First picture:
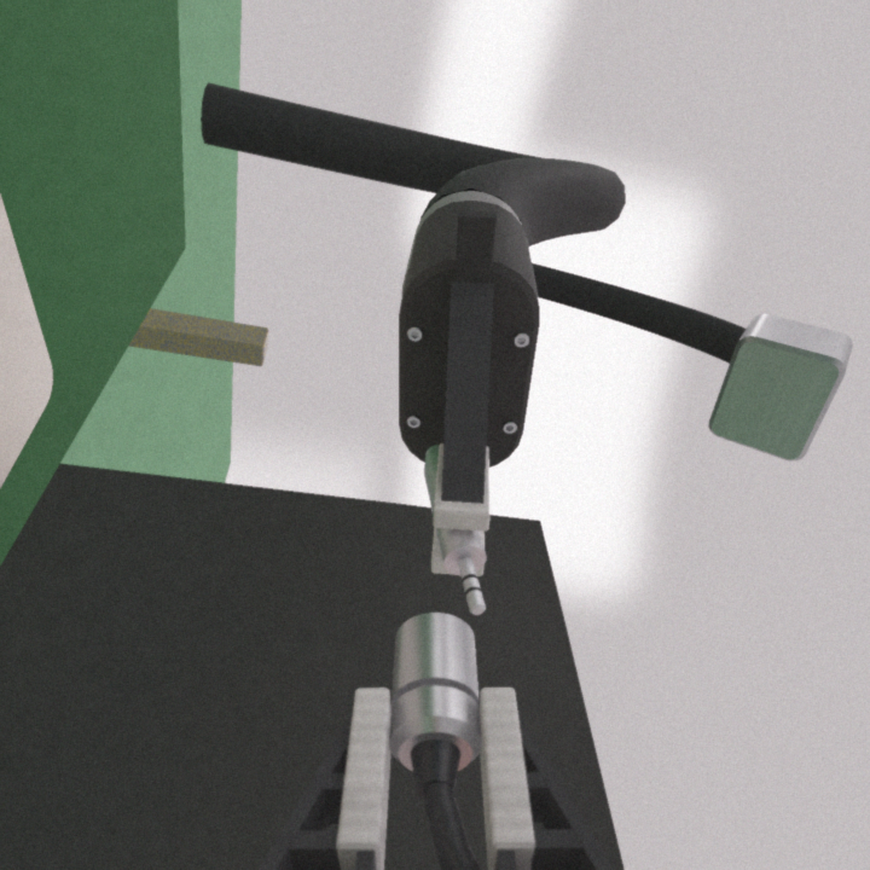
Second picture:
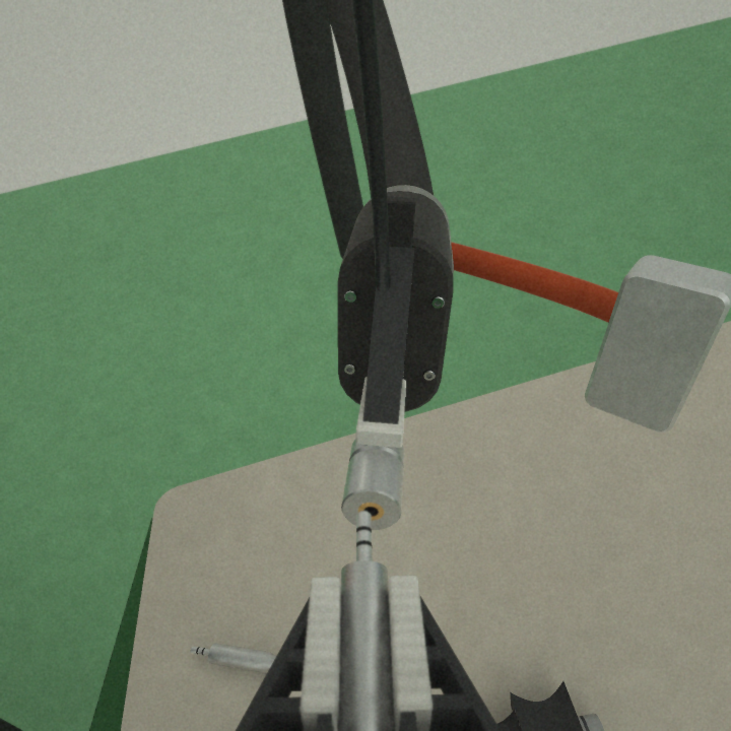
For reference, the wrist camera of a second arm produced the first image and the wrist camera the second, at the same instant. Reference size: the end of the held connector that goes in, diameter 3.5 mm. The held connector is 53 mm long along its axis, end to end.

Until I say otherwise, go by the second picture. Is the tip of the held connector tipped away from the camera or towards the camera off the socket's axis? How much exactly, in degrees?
Towards, 9°
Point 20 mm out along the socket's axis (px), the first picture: (434, 568)
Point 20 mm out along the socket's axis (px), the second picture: (363, 580)
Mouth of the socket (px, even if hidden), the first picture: (435, 639)
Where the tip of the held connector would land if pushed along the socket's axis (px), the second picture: (366, 486)
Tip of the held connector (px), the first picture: (478, 611)
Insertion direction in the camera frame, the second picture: [0.10, -0.56, 0.82]
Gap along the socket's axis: 8.5 mm
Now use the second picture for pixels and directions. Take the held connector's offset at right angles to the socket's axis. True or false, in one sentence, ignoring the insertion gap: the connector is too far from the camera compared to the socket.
False, it is not too far from the camera.
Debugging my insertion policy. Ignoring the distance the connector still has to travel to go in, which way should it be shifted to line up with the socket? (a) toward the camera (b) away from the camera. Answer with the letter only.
b
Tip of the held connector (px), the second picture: (363, 513)
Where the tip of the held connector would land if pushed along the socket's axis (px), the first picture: (480, 643)
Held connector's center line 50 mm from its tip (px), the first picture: (439, 461)
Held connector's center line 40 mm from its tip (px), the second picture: (366, 712)
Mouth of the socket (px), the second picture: (371, 511)
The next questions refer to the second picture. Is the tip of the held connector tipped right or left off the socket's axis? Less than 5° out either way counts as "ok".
Left
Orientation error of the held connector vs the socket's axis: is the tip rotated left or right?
Left
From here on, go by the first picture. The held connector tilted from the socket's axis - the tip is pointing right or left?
Right
